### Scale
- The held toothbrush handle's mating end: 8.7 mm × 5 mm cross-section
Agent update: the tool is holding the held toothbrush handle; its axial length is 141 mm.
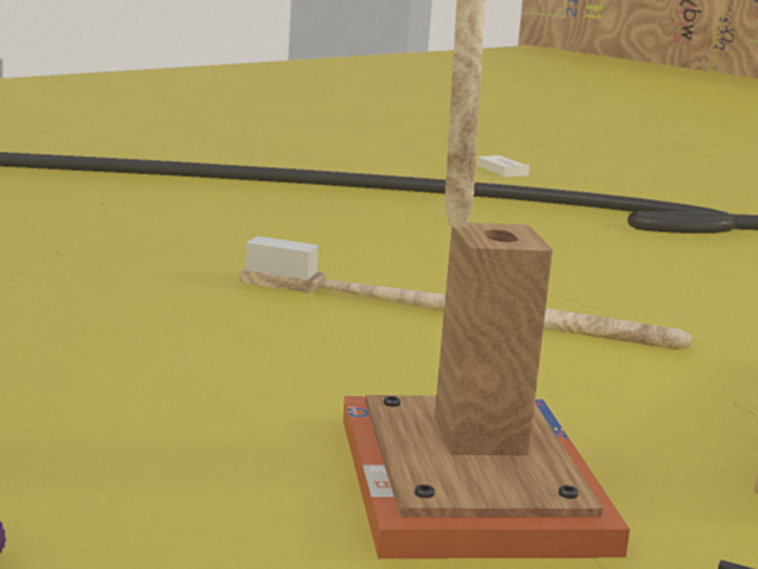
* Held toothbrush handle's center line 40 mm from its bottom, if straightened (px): [475, 28]
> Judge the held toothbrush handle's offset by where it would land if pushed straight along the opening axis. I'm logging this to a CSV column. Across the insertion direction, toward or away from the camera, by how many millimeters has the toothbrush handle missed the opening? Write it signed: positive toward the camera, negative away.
4.1
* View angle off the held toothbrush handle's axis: 84°
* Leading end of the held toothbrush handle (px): [457, 226]
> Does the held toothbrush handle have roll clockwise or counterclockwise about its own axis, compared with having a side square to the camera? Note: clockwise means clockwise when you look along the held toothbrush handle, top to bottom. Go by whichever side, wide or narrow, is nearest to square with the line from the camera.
Counterclockwise
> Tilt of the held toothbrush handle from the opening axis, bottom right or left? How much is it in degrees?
Right, 2°
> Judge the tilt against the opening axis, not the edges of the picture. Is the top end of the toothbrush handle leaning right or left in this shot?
Left.
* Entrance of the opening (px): [500, 235]
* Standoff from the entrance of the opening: 2.2 mm
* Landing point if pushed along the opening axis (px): [456, 236]
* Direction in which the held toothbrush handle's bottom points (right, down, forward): [-0.05, 0.99, 0.15]
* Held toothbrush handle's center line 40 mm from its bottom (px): [469, 28]
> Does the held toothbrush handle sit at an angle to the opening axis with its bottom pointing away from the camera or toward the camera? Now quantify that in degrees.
Toward, 8°
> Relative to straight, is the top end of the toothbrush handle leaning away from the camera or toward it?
It leans 8 degrees away from the camera.
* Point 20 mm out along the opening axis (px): [510, 141]
